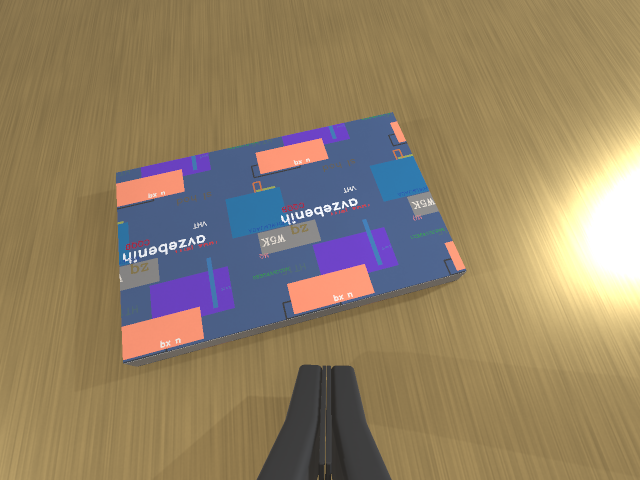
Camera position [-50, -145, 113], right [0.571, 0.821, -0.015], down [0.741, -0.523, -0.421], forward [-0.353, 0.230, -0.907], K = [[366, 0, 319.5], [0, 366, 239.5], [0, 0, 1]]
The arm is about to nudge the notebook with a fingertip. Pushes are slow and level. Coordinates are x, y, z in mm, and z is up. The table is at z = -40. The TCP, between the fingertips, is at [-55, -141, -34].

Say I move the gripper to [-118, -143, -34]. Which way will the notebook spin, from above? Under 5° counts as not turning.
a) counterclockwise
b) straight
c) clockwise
c

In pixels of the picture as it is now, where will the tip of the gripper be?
[237, 265]

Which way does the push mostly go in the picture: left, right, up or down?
up

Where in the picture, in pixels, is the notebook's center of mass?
[280, 224]
